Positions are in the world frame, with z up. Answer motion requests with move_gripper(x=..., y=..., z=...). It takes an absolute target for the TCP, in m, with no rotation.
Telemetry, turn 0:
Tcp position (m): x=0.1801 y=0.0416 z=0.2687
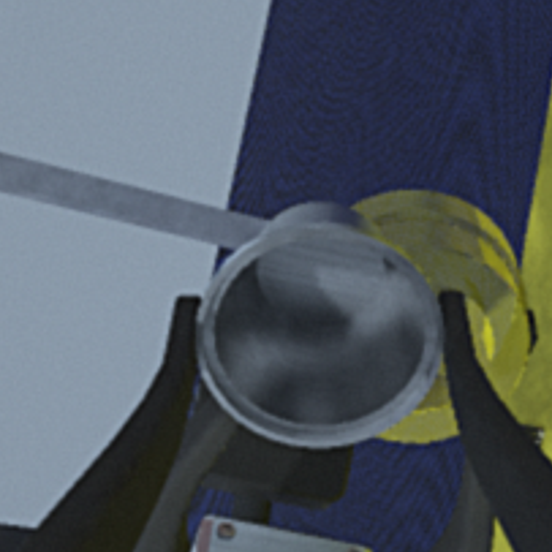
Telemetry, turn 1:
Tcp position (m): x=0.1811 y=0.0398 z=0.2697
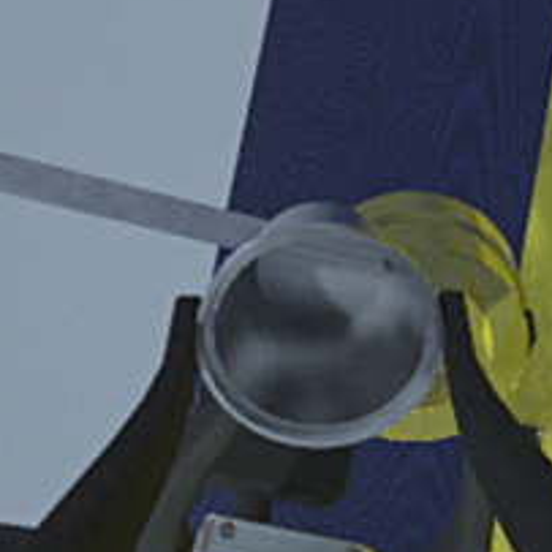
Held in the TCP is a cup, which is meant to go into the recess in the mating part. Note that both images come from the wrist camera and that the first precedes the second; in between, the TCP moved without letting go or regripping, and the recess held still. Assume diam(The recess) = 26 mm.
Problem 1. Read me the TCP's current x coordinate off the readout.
0.1811 m
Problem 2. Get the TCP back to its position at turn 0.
move_gripper(x=0.1801, y=0.0416, z=0.2687)
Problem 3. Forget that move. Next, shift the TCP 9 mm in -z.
move_gripper(x=0.1811, y=0.0398, z=0.2607)
